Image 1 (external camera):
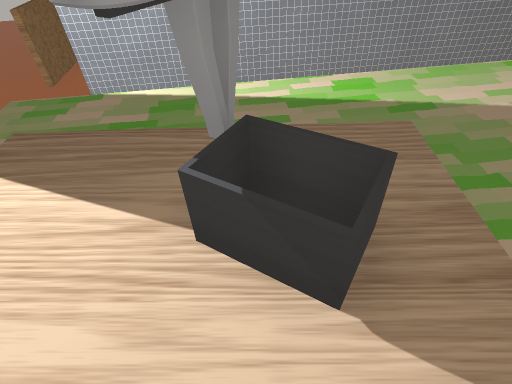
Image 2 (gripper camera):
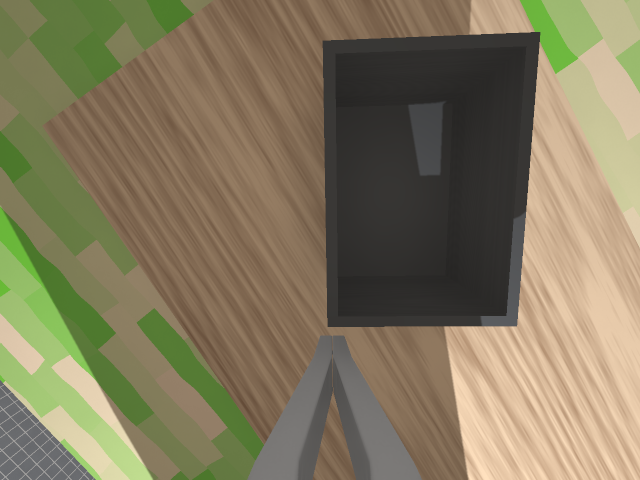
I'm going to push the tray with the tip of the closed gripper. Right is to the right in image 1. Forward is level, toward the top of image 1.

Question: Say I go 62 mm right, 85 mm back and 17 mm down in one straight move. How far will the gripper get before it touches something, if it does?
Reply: About 15 mm
